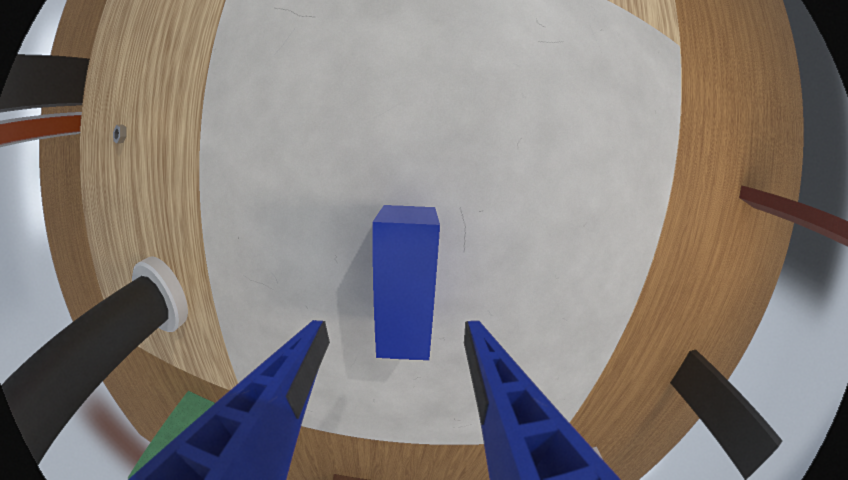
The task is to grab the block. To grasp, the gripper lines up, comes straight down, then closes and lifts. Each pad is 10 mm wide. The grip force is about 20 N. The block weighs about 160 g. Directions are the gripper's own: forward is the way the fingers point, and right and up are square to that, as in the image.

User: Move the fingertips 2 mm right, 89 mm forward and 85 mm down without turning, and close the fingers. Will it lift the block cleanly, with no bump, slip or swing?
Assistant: No

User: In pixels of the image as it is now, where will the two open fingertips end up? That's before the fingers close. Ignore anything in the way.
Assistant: [380, 350] and [443, 350]
